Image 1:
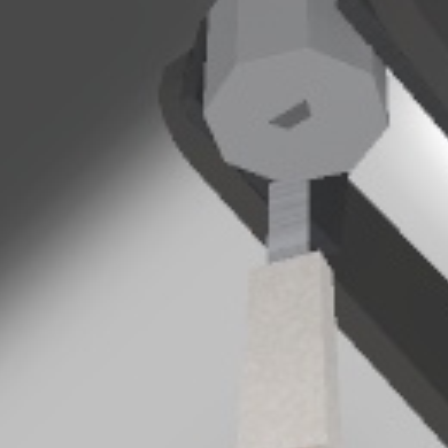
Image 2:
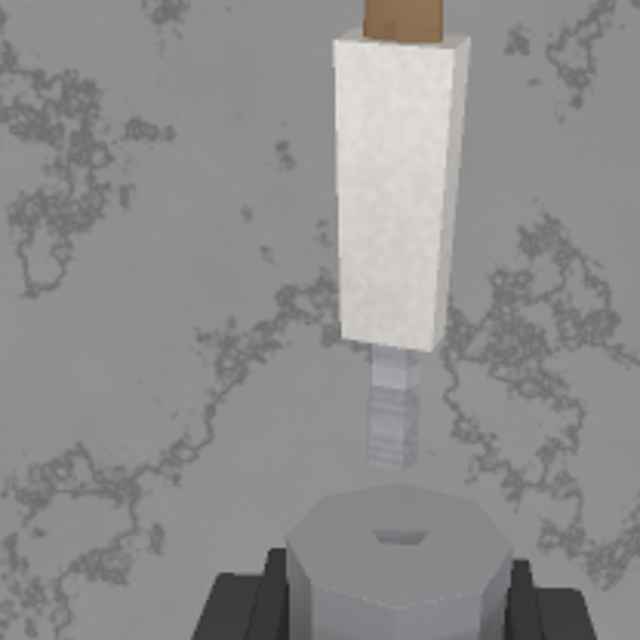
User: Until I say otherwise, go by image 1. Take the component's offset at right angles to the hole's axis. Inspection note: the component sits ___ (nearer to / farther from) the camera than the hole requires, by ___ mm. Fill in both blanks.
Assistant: Farther from, 1.7 mm
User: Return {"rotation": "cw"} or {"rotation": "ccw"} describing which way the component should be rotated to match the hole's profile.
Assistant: {"rotation": "ccw"}
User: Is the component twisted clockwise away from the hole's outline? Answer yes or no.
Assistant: Yes
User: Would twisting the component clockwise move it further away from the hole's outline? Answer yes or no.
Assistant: Yes
